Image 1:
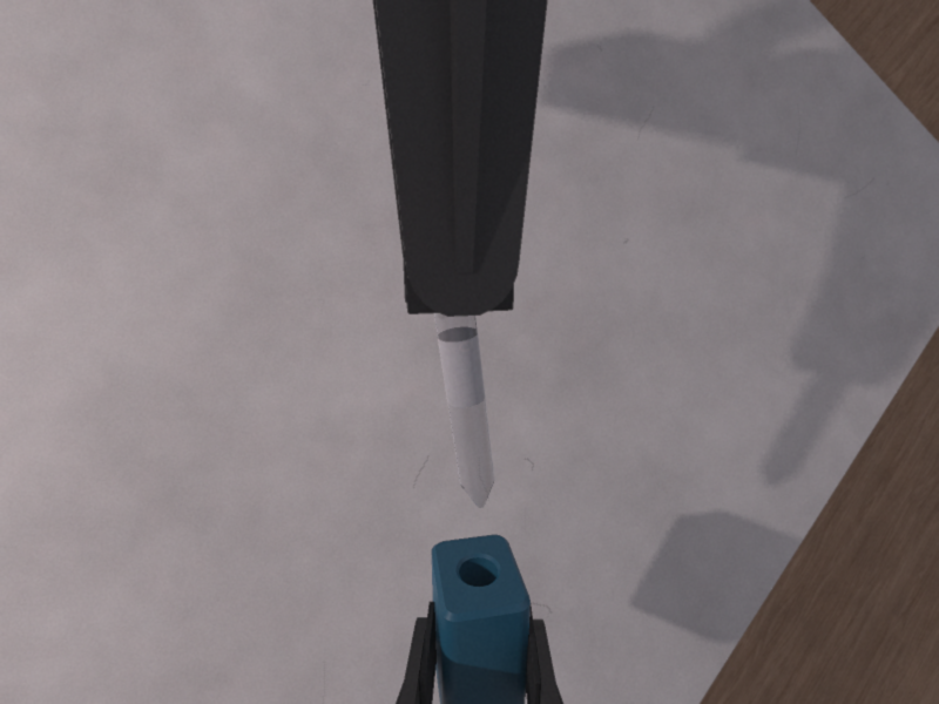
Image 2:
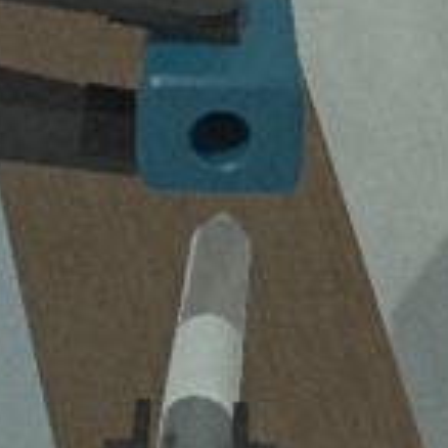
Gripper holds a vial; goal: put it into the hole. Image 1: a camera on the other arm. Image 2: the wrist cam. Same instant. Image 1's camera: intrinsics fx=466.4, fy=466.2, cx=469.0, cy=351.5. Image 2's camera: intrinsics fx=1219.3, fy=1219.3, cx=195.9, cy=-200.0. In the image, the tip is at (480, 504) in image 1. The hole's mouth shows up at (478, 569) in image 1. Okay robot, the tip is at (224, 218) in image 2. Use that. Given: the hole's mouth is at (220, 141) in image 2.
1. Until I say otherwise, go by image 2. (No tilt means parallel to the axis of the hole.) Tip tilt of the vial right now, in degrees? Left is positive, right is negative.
-4°
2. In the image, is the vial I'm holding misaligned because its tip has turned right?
Yes
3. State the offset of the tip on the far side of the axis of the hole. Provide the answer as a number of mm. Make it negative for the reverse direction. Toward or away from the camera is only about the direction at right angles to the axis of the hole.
0.5
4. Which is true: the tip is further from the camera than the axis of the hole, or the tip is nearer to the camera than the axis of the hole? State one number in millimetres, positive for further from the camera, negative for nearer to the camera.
0.5
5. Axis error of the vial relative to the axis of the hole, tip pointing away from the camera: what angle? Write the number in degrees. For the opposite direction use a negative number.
8
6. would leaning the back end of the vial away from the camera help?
yes
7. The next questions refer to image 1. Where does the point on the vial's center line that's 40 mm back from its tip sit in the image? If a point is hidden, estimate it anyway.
(460, 357)
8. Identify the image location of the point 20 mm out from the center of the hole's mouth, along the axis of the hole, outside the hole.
(478, 503)
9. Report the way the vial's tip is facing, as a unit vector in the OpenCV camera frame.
[0.11, 0.91, 0.40]
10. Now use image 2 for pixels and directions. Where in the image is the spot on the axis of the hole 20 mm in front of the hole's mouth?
(221, 220)
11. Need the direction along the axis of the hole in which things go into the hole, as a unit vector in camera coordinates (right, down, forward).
[0.01, -0.31, 0.95]
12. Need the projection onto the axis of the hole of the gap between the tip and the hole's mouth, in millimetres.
19.0 mm
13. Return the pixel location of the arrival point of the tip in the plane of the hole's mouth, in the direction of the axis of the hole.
(223, 144)
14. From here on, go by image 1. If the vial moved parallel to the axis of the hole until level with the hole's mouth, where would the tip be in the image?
(480, 567)
